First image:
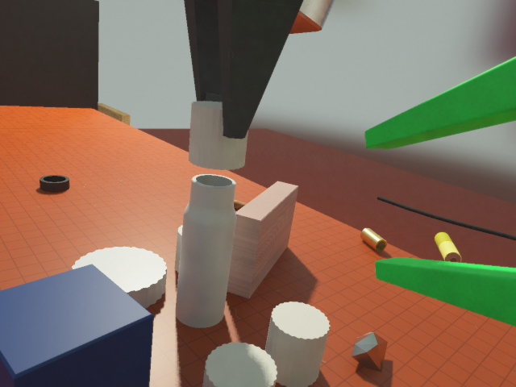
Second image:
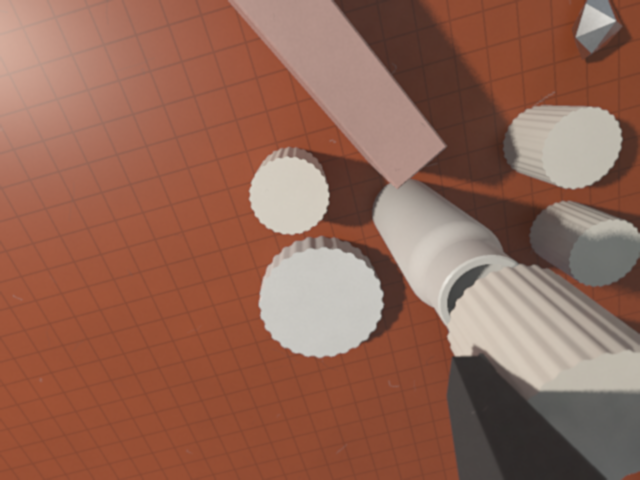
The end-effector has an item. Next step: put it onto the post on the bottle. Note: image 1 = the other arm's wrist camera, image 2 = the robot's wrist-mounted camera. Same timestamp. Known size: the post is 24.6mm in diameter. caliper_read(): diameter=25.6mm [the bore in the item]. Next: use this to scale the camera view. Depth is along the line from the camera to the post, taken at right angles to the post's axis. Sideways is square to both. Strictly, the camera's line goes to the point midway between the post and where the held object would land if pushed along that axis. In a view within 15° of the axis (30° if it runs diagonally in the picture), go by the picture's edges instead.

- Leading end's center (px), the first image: (216, 161)

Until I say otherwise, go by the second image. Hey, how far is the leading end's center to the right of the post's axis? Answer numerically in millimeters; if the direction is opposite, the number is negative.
1

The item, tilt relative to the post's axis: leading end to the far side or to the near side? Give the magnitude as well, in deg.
2° to the near side
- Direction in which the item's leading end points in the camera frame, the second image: [-0.05, -0.37, 0.93]
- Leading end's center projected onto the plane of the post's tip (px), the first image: (214, 181)
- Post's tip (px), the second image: (484, 299)
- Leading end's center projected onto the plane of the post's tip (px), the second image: (489, 299)
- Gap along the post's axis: 11 mm
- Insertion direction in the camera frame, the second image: [-0.04, -0.34, 0.94]
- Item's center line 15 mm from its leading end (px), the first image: (219, 134)
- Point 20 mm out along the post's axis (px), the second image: (526, 344)
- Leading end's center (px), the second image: (510, 322)
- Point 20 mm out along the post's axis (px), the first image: (218, 144)
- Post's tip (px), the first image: (214, 180)
